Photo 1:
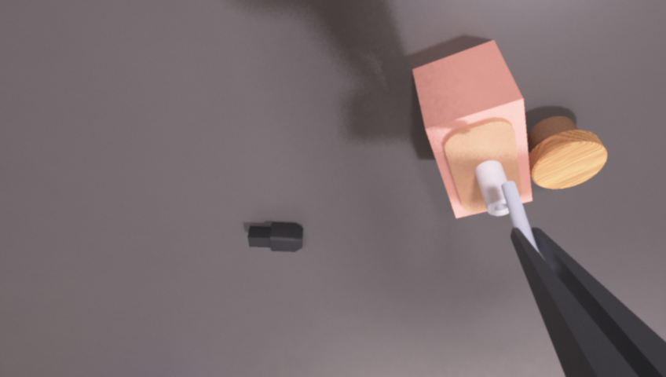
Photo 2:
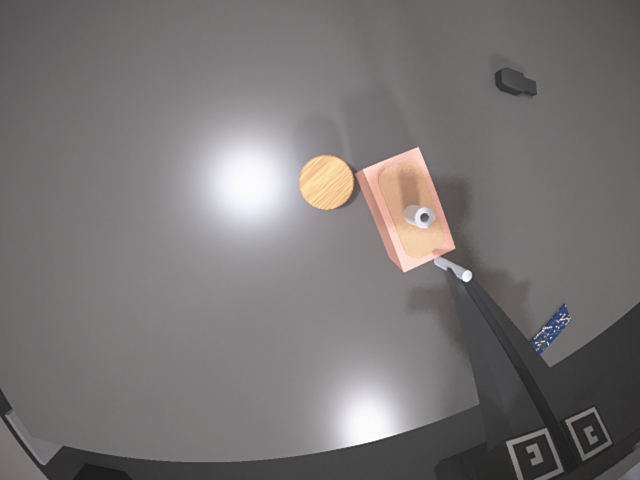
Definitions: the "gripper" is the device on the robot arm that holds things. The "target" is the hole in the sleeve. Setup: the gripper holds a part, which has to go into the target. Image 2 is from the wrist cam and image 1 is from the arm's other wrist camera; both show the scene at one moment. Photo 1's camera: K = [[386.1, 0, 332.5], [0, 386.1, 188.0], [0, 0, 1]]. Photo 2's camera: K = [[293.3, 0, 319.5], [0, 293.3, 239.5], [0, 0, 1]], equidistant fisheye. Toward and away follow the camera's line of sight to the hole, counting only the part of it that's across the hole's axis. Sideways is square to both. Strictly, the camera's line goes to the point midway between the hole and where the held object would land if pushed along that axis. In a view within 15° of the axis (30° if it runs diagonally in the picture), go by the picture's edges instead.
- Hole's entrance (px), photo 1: [501, 208]
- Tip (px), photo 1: [508, 185]
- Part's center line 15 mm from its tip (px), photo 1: [518, 216]
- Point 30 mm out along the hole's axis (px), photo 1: [521, 267]
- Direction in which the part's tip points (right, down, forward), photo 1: [0.03, -0.78, 0.62]
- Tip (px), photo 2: [438, 260]
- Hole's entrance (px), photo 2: [424, 217]
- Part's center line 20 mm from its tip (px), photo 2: [452, 268]
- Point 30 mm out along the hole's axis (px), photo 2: [445, 223]
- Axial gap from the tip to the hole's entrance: 7.0 mm
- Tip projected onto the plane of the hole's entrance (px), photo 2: [433, 258]
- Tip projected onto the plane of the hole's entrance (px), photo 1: [503, 172]
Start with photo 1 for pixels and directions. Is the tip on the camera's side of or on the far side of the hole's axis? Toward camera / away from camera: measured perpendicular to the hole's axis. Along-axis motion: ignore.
Camera's side
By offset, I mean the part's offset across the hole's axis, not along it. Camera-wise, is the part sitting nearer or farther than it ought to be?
nearer
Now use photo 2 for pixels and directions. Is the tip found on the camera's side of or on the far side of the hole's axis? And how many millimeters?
15.8 mm to the far side
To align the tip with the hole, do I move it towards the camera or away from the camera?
Towards
